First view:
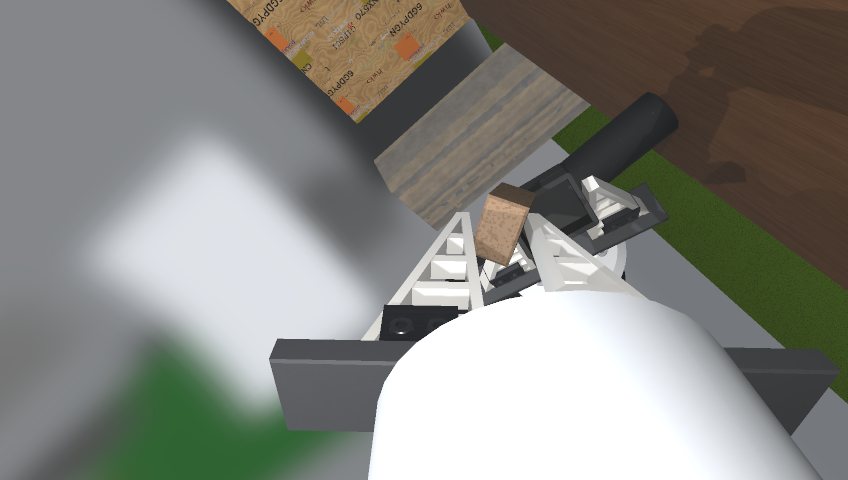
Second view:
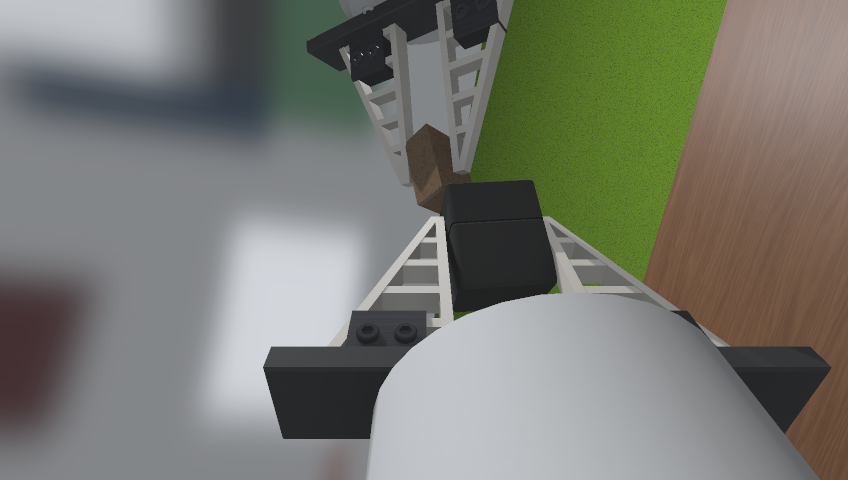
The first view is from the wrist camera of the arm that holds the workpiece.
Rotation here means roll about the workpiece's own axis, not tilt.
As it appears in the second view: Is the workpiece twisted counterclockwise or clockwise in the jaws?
counterclockwise

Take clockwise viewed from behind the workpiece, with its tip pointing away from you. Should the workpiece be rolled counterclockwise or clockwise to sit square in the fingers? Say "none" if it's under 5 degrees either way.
counterclockwise
